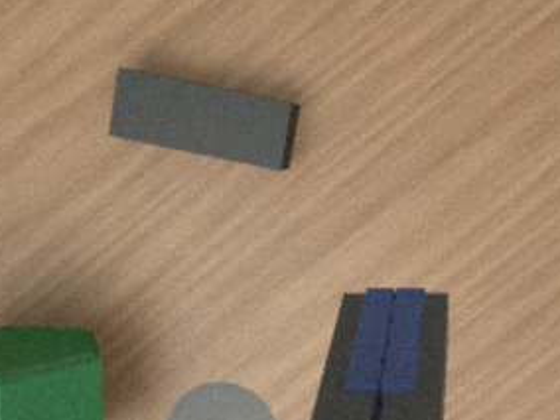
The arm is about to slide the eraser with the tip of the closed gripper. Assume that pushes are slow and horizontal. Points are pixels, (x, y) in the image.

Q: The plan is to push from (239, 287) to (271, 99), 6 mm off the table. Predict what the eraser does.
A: It slides, and turns counterclockwise by about 45° (seen from above).
